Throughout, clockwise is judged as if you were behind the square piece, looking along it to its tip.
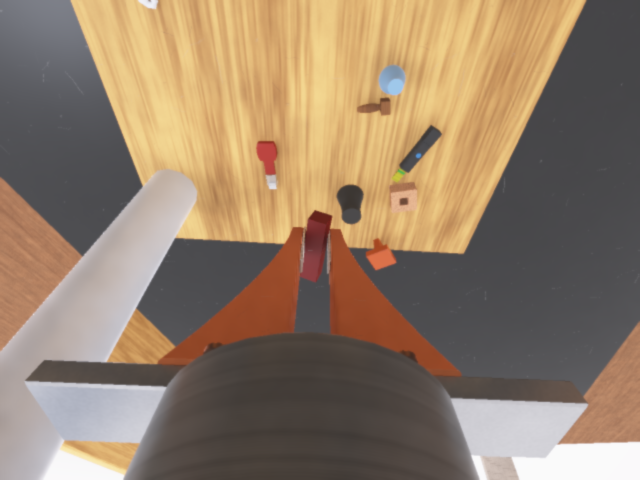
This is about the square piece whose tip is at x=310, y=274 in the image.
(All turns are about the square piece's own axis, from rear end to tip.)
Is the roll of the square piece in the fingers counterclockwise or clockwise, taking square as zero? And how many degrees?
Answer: 19 degrees clockwise
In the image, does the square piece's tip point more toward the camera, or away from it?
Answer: away
